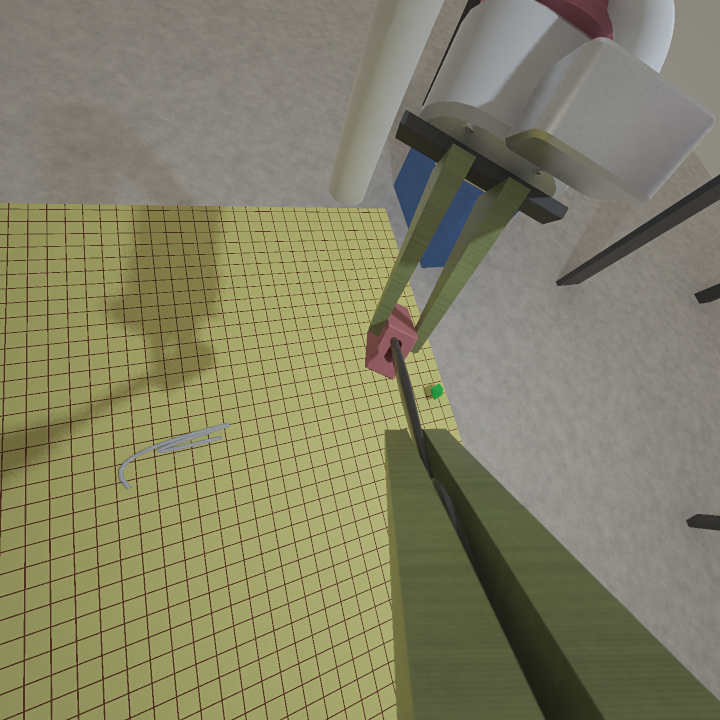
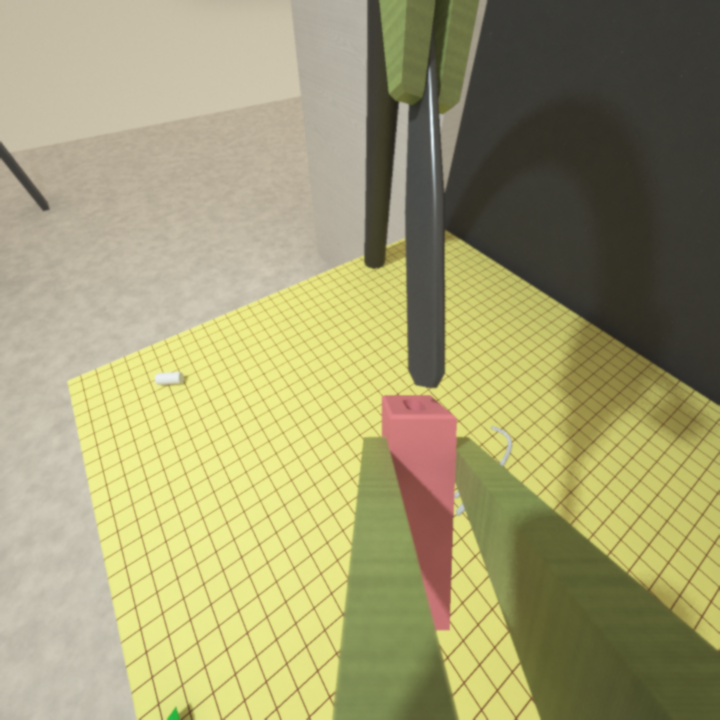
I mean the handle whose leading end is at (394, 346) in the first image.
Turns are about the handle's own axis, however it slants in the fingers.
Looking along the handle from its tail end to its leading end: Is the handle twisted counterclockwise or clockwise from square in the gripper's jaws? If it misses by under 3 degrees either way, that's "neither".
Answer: Counterclockwise

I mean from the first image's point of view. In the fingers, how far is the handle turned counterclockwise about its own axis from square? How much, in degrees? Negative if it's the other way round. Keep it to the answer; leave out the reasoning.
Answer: +7

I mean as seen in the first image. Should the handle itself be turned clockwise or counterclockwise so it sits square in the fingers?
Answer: Clockwise

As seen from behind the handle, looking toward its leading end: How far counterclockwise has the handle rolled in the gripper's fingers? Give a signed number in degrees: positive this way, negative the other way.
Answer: +7
